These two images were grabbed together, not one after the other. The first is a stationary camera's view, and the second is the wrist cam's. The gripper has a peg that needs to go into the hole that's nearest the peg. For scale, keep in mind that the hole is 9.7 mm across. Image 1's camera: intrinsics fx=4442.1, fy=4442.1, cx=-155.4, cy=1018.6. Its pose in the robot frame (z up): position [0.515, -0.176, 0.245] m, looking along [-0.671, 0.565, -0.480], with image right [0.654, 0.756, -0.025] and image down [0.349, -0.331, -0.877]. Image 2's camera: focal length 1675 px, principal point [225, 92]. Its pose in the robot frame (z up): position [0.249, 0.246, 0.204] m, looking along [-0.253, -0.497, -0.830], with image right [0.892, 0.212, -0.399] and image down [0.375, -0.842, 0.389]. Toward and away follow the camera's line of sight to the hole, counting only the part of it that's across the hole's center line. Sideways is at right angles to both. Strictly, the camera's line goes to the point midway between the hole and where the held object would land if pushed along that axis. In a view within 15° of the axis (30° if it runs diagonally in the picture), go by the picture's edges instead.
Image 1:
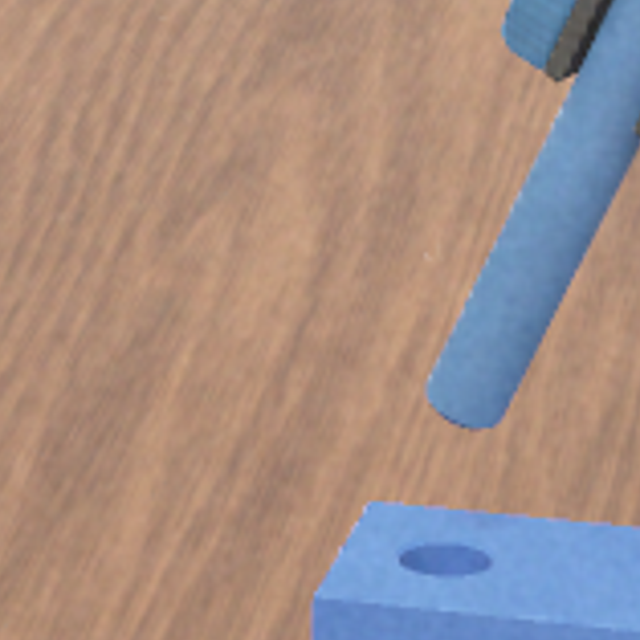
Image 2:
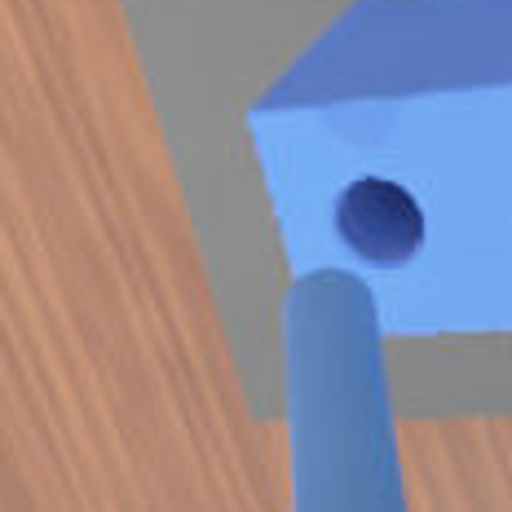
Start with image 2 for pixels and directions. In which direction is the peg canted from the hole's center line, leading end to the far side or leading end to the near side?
Far side
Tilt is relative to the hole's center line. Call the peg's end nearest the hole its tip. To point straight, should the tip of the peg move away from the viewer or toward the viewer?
toward
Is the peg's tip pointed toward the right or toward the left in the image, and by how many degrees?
Toward the left, 21°
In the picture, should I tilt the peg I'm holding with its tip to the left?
No
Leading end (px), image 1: [460, 408]
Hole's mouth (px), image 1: [445, 556]
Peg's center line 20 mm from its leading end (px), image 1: [538, 252]
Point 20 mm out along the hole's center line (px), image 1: [453, 377]
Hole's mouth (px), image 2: [377, 222]
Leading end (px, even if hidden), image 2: [328, 302]
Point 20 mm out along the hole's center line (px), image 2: [307, 320]
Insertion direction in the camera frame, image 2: [0.40, -0.39, 0.83]
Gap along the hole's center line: 17 mm
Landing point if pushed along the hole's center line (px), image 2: [385, 222]
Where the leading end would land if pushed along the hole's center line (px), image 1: [454, 557]
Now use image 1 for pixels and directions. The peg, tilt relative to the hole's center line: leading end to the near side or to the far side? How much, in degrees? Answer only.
11° to the far side
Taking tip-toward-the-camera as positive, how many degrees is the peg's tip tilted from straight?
-11 degrees
